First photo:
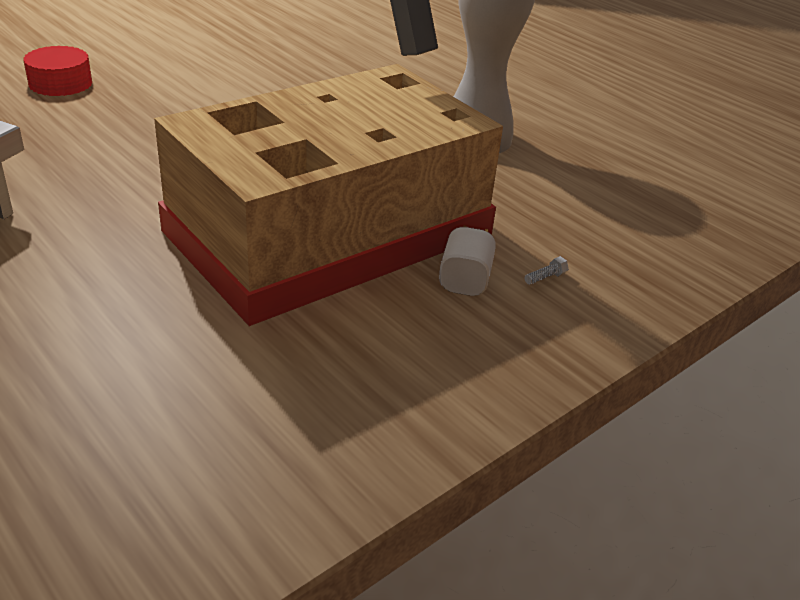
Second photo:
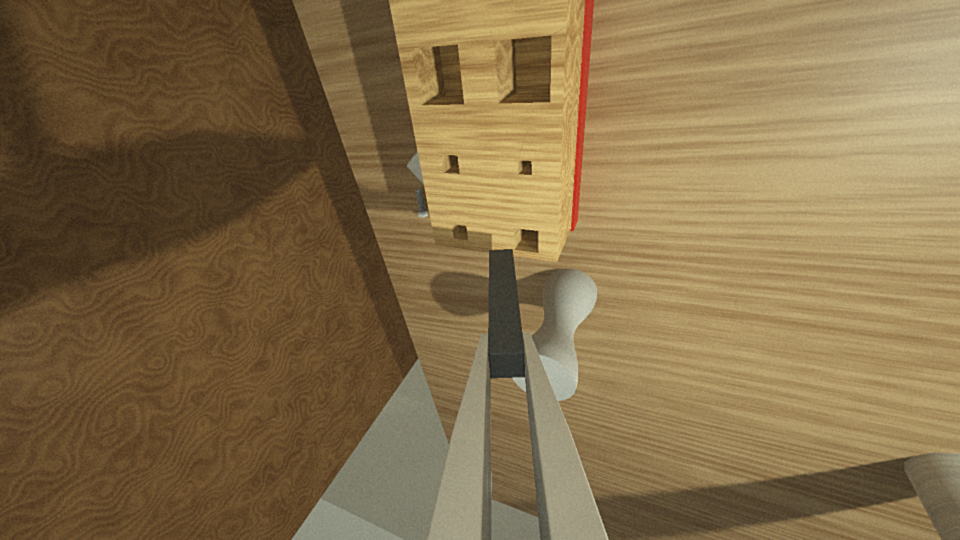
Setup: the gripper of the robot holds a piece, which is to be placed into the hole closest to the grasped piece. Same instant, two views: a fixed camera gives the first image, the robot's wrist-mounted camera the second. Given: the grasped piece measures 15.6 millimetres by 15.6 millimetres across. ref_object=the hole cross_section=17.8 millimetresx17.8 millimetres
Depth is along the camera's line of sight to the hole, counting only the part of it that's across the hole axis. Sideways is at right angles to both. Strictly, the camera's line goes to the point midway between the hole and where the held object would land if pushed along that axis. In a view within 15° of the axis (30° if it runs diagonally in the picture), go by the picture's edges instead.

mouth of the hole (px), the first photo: [400, 81]
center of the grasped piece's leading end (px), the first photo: [420, 52]
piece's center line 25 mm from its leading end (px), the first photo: [411, 7]
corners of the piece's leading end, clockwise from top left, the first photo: [403, 55], [422, 50], [436, 49], [417, 55]
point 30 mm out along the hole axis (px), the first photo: [403, 31]
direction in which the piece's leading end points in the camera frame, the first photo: [0.21, 0.90, 0.37]
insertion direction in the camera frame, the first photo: [-0.08, 0.79, 0.60]
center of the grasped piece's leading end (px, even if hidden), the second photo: [501, 259]
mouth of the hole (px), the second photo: [526, 240]
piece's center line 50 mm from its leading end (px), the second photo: [503, 302]
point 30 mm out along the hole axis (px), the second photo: [512, 263]
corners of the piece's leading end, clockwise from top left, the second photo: [490, 250], [511, 249], [512, 267], [491, 268]
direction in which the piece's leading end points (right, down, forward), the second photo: [0.02, -0.51, 0.86]
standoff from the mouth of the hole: 21 mm
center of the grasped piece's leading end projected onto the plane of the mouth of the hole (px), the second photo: [511, 243]
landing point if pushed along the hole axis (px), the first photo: [417, 86]
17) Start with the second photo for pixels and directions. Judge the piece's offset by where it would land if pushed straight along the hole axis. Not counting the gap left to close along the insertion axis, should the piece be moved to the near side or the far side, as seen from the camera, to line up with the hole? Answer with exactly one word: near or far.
near
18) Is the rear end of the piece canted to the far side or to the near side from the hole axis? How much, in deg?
near side, 14°
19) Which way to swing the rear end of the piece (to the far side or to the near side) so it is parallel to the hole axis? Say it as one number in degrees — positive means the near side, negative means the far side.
-14
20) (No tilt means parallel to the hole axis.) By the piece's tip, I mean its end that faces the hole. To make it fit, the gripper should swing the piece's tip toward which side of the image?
Right
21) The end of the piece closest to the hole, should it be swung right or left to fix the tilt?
It should be swung right.
